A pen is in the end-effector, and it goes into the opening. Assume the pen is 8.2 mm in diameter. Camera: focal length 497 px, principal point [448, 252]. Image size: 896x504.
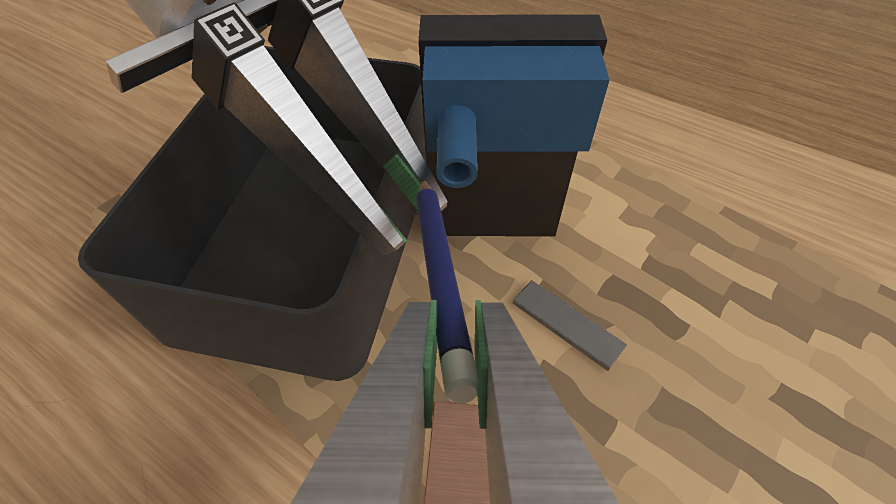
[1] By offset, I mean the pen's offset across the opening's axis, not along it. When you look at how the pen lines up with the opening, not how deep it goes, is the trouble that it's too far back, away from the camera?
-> Yes
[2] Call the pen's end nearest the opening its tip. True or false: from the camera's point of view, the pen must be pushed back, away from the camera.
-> False
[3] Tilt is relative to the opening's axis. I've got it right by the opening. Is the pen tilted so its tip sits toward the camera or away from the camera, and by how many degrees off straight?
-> Tip away from the camera, 20°
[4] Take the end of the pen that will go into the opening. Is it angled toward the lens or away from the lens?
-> Away from the lens
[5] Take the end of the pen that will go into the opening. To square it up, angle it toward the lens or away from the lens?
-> Toward the lens
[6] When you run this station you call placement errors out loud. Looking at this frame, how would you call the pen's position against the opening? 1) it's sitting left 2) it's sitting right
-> 1
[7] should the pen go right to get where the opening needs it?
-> yes
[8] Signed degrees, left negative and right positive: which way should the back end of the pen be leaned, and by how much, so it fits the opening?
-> -7°
